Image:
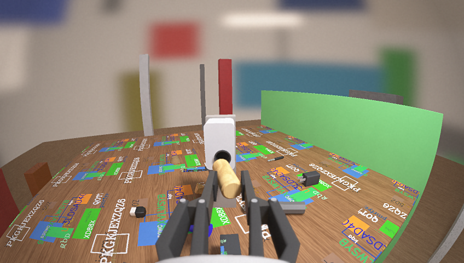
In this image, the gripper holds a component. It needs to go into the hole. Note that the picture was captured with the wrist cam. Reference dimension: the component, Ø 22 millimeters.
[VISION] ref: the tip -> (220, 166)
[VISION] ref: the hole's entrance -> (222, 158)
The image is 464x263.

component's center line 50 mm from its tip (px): (230, 185)
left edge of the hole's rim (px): (215, 157)
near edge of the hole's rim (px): (223, 152)
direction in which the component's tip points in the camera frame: [-0.25, -0.22, 0.94]
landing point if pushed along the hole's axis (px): (222, 151)
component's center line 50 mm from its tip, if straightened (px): (217, 187)
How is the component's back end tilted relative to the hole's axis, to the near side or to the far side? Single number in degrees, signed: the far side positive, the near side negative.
-2.9
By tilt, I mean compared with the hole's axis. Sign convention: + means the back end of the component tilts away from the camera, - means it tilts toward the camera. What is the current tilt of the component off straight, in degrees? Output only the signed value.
-2.9
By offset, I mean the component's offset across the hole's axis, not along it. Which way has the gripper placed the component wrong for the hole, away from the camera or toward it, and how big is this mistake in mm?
Toward the camera, 11.5 mm.
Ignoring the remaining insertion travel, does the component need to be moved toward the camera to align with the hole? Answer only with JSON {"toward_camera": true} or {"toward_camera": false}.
{"toward_camera": false}
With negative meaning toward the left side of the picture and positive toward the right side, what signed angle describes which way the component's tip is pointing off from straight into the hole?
-14.2°
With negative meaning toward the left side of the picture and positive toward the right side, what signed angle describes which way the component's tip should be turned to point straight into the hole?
+14.2°
